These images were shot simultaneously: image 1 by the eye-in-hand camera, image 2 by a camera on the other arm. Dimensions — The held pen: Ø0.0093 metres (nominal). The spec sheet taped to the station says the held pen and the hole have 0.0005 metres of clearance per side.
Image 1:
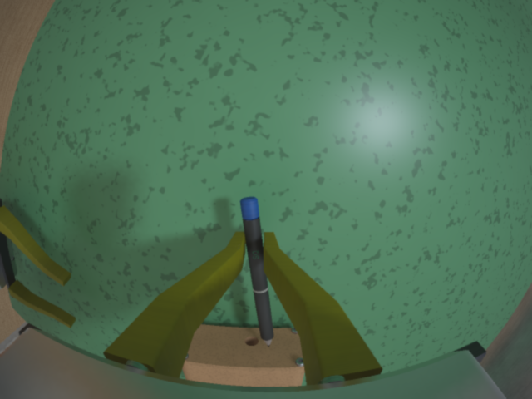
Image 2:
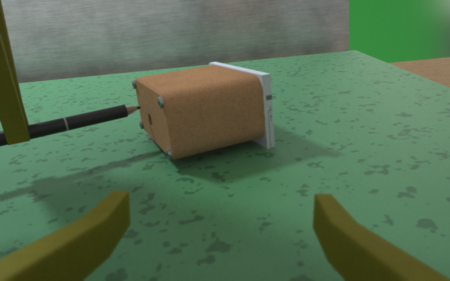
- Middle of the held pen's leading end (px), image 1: [268, 346]
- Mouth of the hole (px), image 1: [251, 341]
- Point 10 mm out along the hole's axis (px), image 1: [251, 332]
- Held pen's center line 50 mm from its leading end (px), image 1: [261, 292]
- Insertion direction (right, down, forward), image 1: [0.00, 0.98, 0.22]
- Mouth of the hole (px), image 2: [150, 120]
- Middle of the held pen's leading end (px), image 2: [140, 107]
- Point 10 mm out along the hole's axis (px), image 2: [136, 123]
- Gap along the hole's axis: 3.1 mm
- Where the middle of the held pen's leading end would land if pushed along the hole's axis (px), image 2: [144, 106]
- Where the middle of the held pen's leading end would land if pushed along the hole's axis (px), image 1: [268, 349]
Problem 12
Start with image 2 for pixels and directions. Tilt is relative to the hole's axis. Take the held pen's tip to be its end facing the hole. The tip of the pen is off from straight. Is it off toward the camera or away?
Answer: away
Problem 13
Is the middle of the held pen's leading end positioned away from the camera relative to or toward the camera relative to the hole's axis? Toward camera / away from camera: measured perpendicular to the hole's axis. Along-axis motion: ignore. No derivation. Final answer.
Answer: Away
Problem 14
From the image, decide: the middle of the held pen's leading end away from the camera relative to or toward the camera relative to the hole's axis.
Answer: Away
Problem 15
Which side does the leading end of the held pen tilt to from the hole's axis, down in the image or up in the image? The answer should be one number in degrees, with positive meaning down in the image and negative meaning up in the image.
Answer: -2
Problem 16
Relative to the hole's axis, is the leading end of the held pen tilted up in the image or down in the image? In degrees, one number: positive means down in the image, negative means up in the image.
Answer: -2
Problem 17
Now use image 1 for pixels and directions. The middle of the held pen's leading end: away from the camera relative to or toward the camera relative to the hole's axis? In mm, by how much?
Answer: Toward, 8.2 mm
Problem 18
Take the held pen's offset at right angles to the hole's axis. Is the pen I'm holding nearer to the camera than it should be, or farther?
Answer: It's nearer than it should be.
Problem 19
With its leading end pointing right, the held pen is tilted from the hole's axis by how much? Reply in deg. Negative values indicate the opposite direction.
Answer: 7
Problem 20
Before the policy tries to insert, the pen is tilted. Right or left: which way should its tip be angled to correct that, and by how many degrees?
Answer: Left, 7 degrees
